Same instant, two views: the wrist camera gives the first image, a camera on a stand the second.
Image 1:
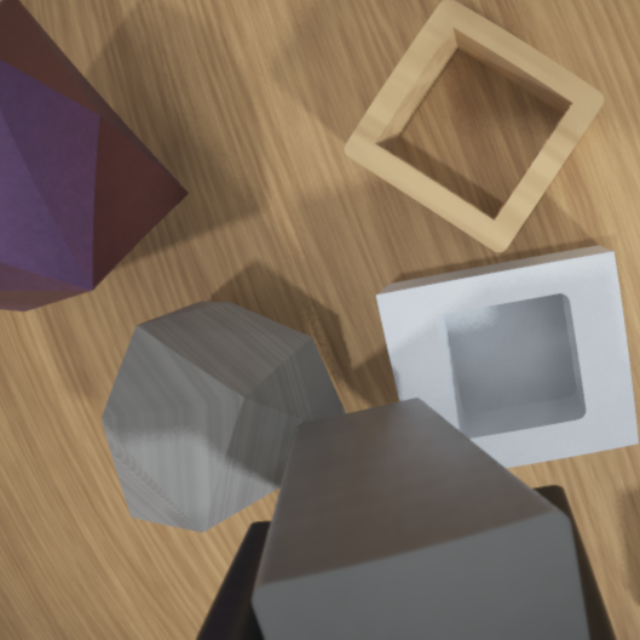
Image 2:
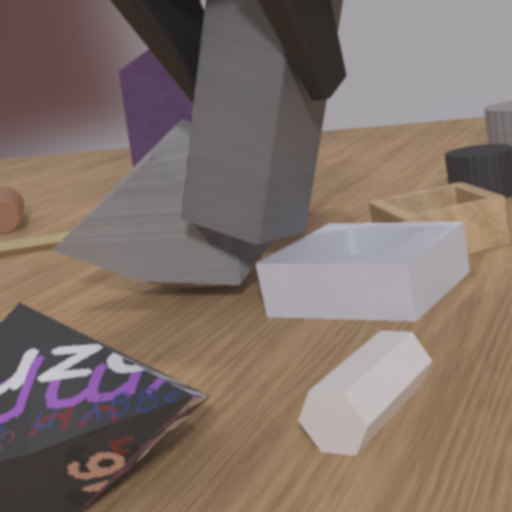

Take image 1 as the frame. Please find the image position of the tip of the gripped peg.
(373, 473)

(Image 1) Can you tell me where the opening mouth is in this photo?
(513, 368)

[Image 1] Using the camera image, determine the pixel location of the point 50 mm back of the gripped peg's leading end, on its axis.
(404, 568)

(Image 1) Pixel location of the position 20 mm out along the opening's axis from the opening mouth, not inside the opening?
(517, 399)

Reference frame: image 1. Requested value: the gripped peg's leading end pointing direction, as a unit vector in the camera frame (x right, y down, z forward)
[-0.22, 0.01, 0.97]

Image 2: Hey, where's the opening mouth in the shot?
(366, 240)

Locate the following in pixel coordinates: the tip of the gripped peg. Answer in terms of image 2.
(245, 224)

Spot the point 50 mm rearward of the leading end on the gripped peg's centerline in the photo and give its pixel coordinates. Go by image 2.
(268, 57)

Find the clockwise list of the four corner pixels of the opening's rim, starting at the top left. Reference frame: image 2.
(303, 254), (348, 228), (425, 227), (386, 254)

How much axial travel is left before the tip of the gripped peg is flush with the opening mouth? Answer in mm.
9.8 mm

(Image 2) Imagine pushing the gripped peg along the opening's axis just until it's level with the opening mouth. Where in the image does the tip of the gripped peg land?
(252, 255)

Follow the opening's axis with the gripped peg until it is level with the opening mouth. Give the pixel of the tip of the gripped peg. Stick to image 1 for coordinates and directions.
(381, 454)

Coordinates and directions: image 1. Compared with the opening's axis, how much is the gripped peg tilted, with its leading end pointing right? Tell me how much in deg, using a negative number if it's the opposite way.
-13

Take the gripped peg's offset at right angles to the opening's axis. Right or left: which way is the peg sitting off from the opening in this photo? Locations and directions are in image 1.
left

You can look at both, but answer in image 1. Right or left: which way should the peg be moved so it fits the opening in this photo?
right

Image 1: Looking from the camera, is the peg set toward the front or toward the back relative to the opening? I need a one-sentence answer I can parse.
It is set toward the back.

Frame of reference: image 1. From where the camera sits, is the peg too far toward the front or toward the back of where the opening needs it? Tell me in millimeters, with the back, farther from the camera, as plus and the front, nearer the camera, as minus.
+25.8 mm

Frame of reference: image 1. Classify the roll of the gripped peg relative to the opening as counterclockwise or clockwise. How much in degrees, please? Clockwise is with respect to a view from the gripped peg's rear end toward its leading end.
0°

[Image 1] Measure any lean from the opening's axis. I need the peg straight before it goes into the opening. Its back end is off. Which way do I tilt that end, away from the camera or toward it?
Away from the camera.

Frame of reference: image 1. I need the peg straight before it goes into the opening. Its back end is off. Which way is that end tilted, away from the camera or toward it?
Toward the camera.
